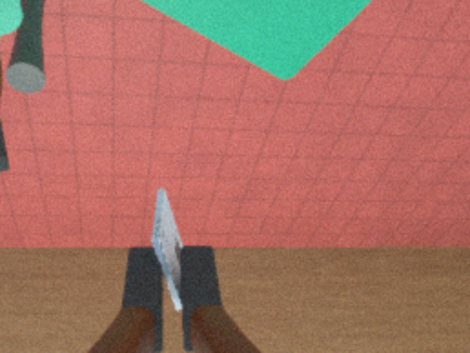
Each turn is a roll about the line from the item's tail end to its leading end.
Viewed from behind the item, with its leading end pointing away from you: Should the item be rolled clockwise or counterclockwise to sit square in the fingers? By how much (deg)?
15° clockwise

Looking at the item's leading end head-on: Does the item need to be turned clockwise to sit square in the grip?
no

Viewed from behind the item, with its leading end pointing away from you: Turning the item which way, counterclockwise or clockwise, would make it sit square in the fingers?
clockwise
